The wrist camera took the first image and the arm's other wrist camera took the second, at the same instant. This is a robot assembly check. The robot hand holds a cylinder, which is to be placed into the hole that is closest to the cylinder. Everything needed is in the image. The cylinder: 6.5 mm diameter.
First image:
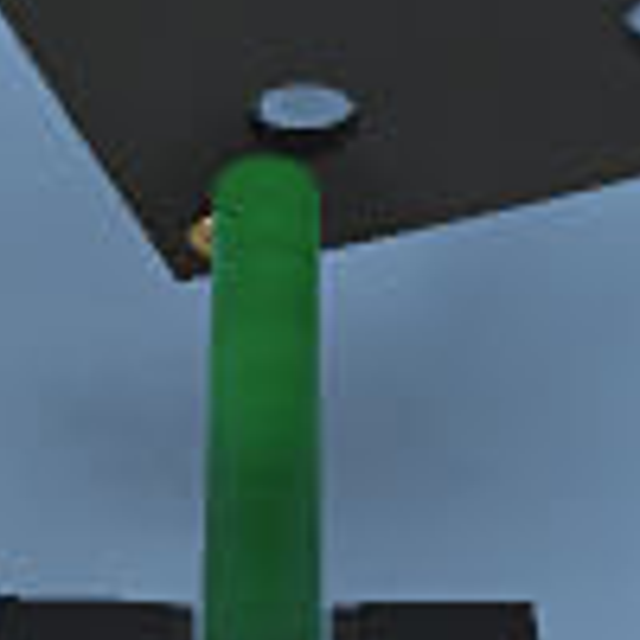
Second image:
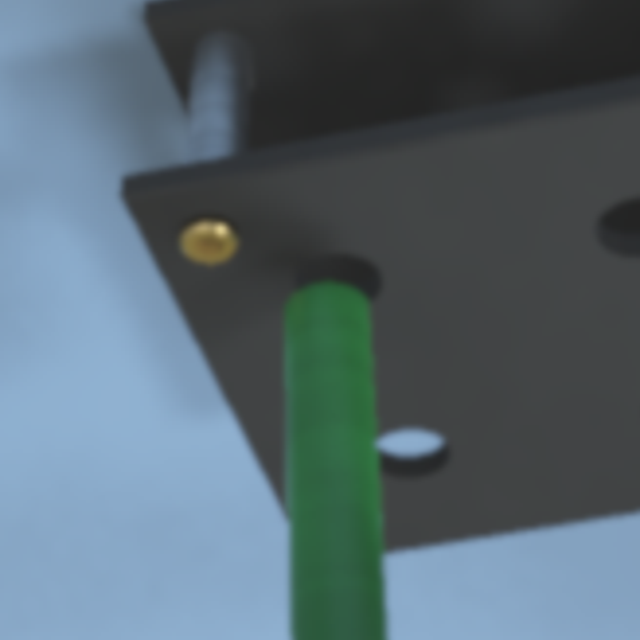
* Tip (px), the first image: (266, 179)
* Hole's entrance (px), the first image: (302, 122)
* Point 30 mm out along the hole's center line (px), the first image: (306, 534)
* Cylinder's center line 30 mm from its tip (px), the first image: (263, 592)
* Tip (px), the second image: (326, 301)
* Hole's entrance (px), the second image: (338, 282)
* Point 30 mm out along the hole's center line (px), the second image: (337, 634)
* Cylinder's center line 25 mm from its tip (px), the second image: (337, 598)
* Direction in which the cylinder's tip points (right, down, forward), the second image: [-0.07, -0.63, 0.77]
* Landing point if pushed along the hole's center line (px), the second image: (326, 263)
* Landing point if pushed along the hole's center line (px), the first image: (266, 133)
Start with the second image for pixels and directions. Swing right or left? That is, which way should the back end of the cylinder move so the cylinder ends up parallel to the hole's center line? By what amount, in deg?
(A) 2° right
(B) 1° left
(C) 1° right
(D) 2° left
D
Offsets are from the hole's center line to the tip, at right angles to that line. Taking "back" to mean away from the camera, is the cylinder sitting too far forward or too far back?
too far forward
